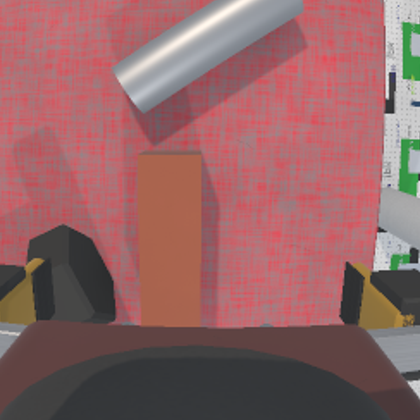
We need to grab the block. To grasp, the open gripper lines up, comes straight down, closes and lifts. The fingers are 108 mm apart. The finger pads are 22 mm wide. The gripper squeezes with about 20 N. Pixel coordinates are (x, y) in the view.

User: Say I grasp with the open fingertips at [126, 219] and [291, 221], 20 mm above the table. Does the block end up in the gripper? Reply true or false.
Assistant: true
